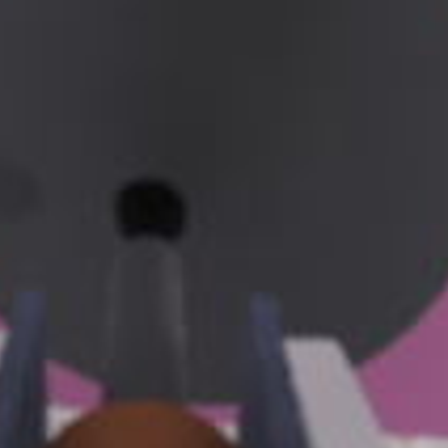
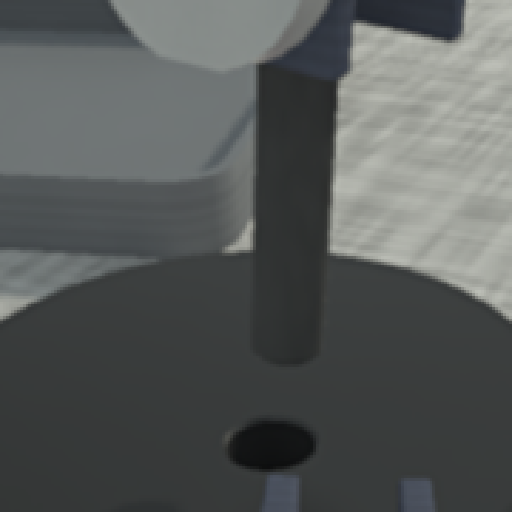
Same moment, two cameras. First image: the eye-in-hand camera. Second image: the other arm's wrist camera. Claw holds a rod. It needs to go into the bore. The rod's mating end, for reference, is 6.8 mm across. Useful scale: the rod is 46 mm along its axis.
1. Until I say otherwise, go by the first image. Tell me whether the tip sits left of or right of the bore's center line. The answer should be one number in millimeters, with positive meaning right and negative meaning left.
1.3

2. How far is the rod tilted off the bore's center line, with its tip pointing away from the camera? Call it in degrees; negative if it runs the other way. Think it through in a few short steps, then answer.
Tip at (147, 264)
30 mm back along its center line: (142, 420)
If it were straight, that would be at (112, 404)
The difference has a component of 9.3 px away from the camera
At about 11.24 px/mm, that's 9.3 / 11.24 = 0.8 mm
Its rear end leans asin(0.8 / 30) = 2° that way, so its tip points toward the camera
=> -2

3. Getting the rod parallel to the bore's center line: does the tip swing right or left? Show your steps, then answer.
Tip at (147, 264)
30 mm back along its center line: (142, 420)
If it were straight, that would be at (112, 404)
The difference has a component of 34.1 px right
At about 13.1 px/mm, that's 34.1 / 13.1 = 2.6 mm
Its rear end leans asin(2.6 / 30) = 5° that way, so its tip points left
=> Right

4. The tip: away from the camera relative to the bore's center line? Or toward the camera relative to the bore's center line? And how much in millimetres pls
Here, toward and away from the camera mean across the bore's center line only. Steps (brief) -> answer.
The first image: tip at (147, 264), bore at (147, 216)
The second image: tip at (286, 351), bore at (270, 442)
Let g be the gap along the axis, d the offset away from the first image's camera, and s the offset to the right in the first image
s ≈ 1.3 mm
In the first image it looks 4.9 mm out along the axis: 0.32 g + 0.95 d - 0.02 s = 4.9
In the second image it looks 8.3 mm out along the axis: 0.82 g - 0.45 d + 0.35 s = 8.3
Solving: g = 10.5 mm, d = 1.7 mm
=> 1.7 mm away
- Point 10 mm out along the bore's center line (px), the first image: (139, 245)
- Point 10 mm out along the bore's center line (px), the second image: (265, 354)
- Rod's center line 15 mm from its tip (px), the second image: (292, 198)
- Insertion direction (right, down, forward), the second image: [0.02, 0.86, 0.51]
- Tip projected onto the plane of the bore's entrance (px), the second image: (291, 444)
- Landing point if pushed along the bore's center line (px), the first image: (155, 232)

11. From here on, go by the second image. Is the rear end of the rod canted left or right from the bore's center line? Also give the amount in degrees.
5° right

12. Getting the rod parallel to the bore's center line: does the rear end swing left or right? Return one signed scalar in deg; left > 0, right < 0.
5

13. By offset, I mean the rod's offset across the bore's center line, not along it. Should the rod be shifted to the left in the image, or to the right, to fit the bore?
It should be shifted to the left.

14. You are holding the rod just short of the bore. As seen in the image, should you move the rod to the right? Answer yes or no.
No
